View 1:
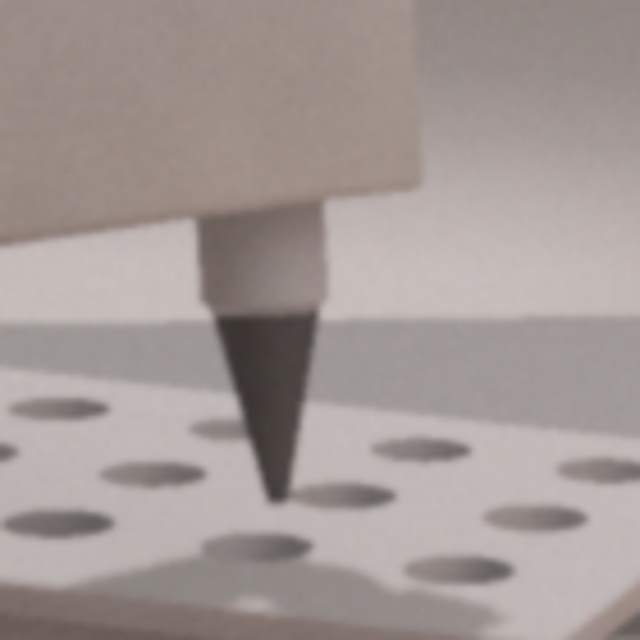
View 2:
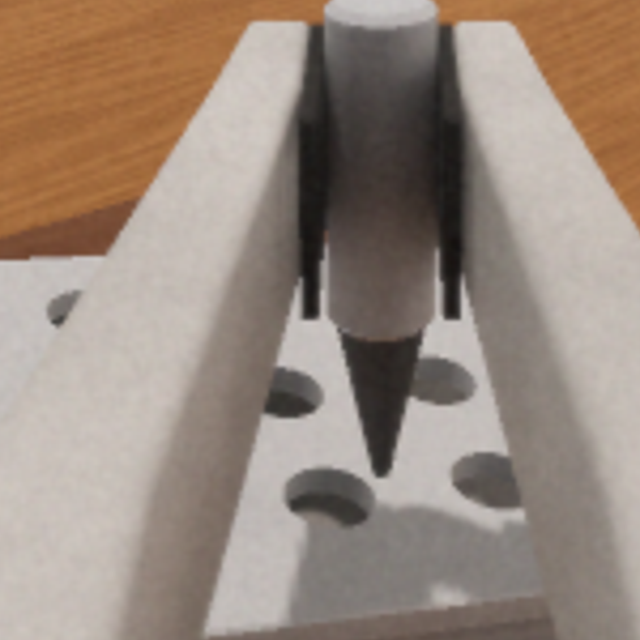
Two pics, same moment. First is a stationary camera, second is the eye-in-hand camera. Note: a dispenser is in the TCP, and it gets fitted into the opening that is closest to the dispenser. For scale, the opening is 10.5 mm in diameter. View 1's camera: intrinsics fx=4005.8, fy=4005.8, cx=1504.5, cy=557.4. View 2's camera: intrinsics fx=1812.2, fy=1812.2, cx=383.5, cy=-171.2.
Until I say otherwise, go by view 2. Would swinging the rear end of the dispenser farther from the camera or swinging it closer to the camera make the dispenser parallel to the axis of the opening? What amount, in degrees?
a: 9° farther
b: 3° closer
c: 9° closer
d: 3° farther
b
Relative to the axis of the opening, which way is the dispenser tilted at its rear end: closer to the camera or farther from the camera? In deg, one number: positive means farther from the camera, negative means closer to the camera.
+3
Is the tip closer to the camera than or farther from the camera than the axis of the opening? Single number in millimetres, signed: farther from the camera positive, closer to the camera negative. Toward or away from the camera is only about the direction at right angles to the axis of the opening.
-2
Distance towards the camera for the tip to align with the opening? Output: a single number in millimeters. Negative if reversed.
-2
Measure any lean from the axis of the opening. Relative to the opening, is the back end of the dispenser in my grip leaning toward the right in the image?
No
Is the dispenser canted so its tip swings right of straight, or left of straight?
Right
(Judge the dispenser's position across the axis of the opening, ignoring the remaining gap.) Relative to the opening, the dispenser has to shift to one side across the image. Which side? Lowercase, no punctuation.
left
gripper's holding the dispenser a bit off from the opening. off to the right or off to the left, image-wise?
to the right
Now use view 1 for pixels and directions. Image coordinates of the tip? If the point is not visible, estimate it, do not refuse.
[277, 503]
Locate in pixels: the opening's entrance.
[257, 546]
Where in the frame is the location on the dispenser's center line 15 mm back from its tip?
[268, 344]
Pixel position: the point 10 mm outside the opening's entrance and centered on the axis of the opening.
[257, 445]
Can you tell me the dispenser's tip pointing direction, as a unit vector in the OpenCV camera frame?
[0.01, 0.99, 0.16]
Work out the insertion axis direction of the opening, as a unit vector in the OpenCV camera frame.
[-0.08, 0.96, 0.27]
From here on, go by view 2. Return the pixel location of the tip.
[381, 472]
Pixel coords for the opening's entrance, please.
[329, 497]
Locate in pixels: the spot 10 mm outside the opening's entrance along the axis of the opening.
[341, 419]
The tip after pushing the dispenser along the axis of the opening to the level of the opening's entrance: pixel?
[374, 517]
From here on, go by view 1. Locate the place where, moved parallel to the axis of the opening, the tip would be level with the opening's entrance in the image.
[278, 562]
